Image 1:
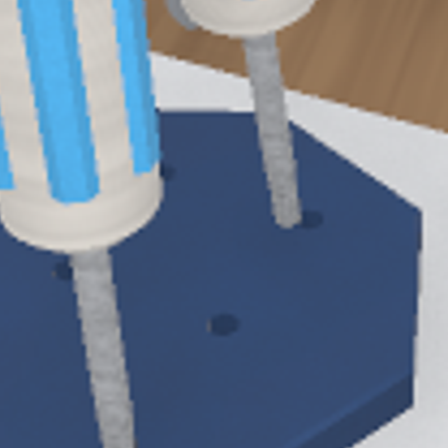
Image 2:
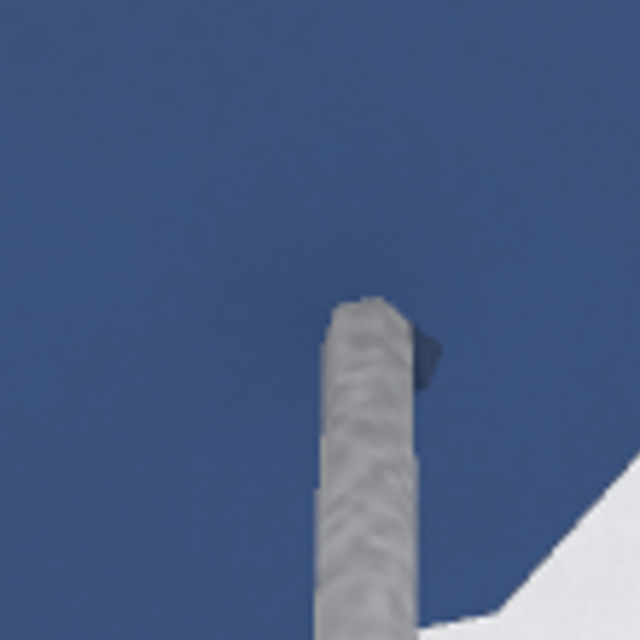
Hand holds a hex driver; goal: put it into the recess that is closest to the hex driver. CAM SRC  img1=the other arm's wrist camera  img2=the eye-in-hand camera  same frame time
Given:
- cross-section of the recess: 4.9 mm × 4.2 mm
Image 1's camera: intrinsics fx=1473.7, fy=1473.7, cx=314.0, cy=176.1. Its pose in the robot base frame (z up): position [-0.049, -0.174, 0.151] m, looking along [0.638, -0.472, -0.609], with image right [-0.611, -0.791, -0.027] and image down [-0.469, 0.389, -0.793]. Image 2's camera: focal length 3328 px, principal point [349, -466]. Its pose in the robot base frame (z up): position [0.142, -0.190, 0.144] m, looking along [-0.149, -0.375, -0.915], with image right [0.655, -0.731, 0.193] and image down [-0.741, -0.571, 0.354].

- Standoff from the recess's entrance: 1.2 mm
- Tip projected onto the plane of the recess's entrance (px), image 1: [288, 224]
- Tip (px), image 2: [367, 331]
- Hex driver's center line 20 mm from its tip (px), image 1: [273, 126]
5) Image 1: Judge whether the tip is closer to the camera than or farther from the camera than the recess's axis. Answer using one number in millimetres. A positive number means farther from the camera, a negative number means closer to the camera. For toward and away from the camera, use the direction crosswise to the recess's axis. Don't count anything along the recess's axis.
-0.9
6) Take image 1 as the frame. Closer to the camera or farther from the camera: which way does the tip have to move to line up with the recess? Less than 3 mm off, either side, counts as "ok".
ok
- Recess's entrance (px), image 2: [394, 362]
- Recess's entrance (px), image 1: [309, 219]
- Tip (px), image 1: [288, 217]
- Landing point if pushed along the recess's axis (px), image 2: [362, 316]
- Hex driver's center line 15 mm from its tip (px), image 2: [366, 524]
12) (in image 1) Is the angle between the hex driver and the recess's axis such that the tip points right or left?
Right
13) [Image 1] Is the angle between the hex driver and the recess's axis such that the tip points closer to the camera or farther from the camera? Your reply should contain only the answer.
Farther
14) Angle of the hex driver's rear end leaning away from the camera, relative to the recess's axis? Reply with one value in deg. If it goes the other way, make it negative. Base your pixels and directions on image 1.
-11
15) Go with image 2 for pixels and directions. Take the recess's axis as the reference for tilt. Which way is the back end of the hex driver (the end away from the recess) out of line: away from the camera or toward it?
Toward it
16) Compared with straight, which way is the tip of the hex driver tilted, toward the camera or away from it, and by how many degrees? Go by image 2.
Away from the camera, 5°
